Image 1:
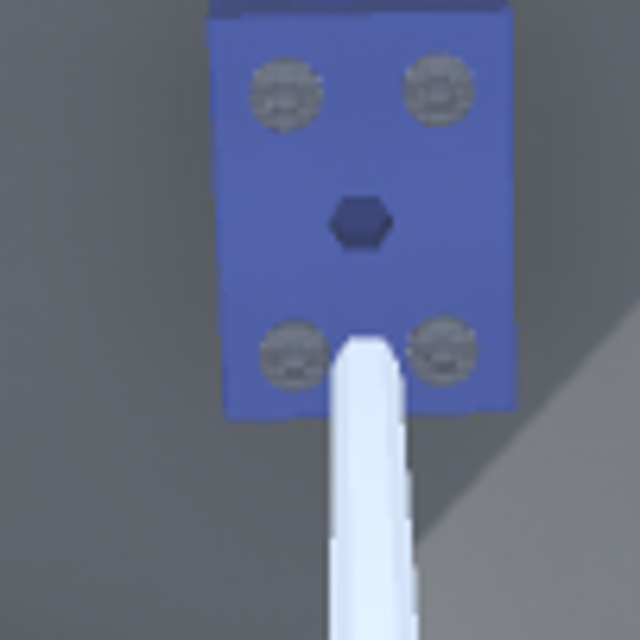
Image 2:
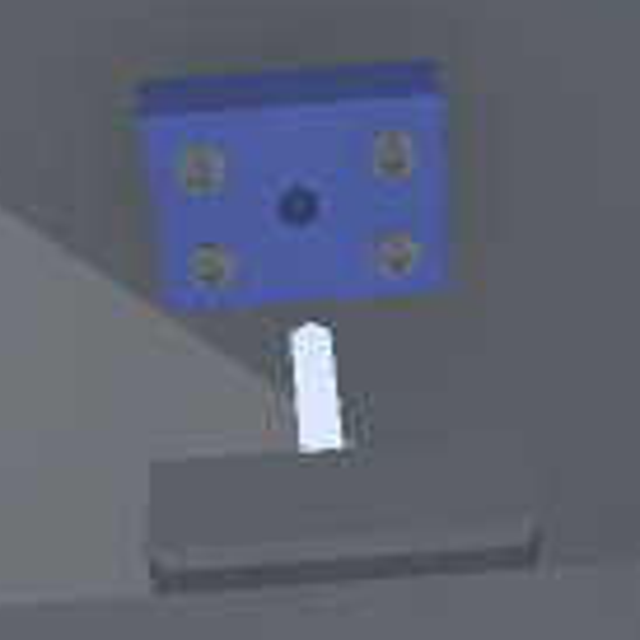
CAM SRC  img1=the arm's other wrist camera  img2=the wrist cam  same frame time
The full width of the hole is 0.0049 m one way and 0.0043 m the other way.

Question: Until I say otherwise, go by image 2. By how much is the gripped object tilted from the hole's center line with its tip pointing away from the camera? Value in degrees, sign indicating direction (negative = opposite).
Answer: 0
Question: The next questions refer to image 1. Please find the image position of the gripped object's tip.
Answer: (366,364)
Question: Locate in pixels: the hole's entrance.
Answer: (360,223)
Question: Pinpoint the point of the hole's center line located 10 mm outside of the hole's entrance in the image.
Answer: (362,268)
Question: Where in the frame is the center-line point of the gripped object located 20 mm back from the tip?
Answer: (370,501)
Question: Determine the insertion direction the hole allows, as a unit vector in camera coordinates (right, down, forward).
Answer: [-0.07, -0.27, 0.96]
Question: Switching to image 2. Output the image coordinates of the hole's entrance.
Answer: (298,206)
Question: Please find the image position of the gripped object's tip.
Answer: (311,340)
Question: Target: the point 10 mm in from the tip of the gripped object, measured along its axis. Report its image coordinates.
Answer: (316,397)
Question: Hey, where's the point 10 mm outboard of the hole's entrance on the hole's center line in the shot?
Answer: (303,251)
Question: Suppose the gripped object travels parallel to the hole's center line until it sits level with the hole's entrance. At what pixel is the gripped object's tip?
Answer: (297,206)
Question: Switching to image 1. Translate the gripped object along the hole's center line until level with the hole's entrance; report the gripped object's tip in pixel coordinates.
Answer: (361,225)
